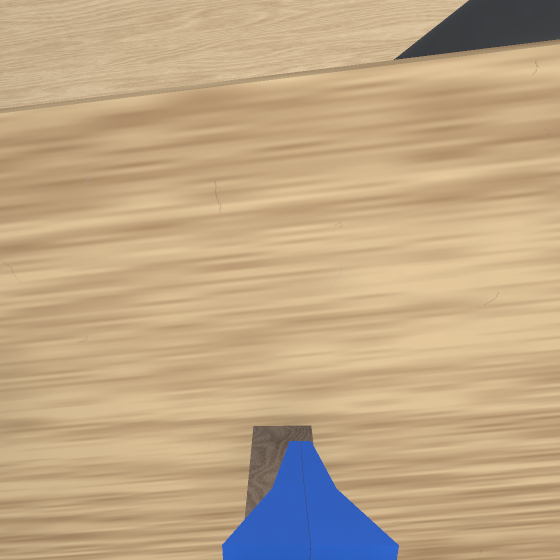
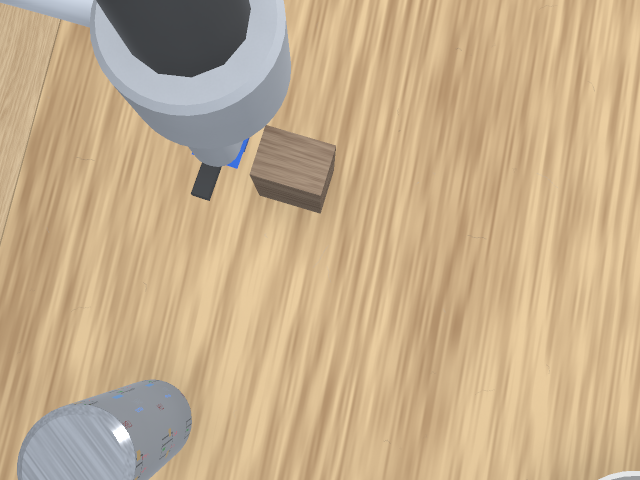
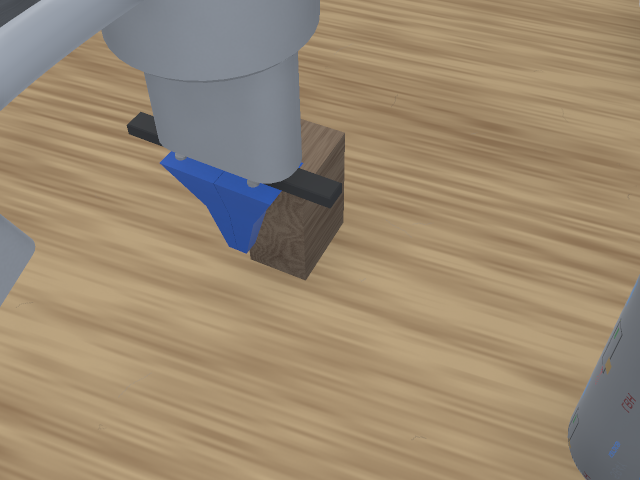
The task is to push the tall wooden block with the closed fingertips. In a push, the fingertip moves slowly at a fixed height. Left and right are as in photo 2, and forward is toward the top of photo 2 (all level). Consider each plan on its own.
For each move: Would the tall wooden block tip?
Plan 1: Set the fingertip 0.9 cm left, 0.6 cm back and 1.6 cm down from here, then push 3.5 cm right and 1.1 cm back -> No
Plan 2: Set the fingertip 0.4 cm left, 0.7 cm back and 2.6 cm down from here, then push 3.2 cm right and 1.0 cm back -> No
